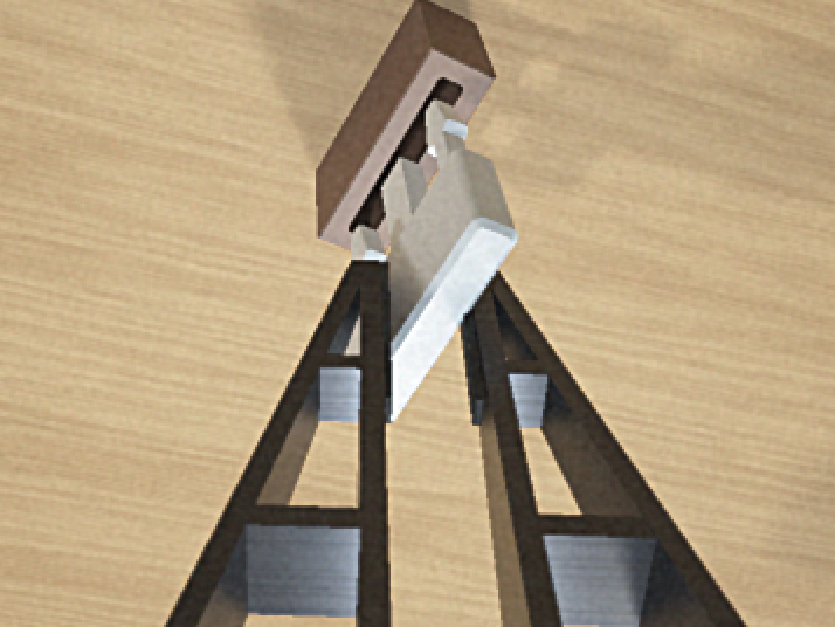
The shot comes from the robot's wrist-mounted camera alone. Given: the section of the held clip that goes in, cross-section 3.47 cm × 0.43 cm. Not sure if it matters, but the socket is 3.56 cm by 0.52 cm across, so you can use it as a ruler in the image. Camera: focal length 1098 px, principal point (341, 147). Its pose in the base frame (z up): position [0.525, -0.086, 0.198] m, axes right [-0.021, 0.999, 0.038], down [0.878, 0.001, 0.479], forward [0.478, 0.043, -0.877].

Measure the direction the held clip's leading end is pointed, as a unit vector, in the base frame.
[-0.04, -0.02, -1.00]

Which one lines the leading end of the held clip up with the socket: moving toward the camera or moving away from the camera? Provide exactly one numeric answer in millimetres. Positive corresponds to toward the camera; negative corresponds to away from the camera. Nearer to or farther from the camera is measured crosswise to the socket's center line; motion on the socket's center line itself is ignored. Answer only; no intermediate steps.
-2.3

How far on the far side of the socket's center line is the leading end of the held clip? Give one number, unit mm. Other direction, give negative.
-2.3

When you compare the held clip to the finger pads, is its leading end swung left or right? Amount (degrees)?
Left, 4 degrees

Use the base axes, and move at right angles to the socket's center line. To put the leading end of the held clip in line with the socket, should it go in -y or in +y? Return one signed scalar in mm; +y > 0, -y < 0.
1.3

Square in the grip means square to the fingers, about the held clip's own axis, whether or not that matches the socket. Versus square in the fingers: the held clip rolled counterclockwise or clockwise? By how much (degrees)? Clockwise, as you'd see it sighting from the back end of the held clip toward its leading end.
Clockwise, 25 degrees

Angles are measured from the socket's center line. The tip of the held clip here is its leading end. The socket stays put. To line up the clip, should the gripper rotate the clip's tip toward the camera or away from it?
Rotate the tip 2° away from the camera.

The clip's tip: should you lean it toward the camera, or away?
away

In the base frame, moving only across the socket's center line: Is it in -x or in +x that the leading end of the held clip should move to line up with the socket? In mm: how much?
+x, 2.1 mm

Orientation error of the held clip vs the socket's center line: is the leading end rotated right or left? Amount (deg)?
Left, 1 degree

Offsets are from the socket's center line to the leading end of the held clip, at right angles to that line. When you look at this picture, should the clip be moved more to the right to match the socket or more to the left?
right

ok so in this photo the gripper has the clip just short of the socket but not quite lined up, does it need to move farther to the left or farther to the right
farther to the right

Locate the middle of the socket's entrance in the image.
(403, 161)

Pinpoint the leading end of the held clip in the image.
(401, 175)

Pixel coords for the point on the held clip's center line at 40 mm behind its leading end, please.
(430, 325)

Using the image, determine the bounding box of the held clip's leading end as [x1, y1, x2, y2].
[350, 98, 456, 246]

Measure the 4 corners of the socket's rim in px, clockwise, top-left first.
(440, 75), (465, 87), (370, 240), (346, 230)

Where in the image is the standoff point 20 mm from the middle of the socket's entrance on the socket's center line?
(414, 220)

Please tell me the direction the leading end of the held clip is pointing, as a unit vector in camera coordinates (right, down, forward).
[-0.05, -0.51, 0.86]

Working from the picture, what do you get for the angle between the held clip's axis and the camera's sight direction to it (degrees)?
33 degrees

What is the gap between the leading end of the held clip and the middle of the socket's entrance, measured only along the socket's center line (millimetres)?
8.8 mm

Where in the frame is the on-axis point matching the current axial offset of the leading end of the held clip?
(408, 186)

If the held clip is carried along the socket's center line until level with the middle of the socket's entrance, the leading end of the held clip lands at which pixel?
(397, 151)
